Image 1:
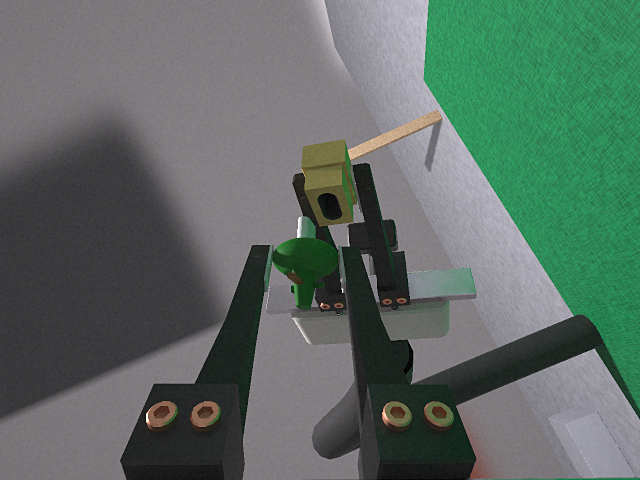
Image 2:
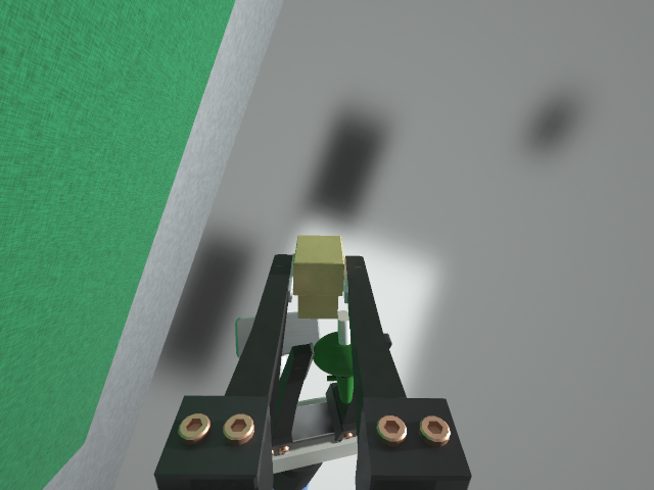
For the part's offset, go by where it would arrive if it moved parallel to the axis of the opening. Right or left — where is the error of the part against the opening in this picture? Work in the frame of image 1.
Left

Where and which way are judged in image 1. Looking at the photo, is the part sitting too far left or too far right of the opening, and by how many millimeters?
Too far left, 9.2 mm

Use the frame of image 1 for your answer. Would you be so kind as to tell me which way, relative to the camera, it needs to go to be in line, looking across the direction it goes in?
Toward the camera

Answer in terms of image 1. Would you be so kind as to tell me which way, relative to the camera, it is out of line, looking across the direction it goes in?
Away from the camera

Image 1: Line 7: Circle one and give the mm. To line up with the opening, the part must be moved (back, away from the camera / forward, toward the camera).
Forward, toward the camera, 5.7 mm

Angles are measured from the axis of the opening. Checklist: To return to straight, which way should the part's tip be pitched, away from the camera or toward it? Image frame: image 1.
The tip should be pitched 14.2° away from the camera.

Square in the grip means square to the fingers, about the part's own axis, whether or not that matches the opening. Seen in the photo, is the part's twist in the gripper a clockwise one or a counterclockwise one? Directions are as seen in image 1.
It's a counterclockwise twist.

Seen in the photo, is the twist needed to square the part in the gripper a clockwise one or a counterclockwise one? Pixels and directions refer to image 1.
It's a clockwise twist.

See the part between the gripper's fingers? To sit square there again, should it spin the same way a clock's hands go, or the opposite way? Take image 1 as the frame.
It should spin the same way as a clock's hands, by 16.6°.
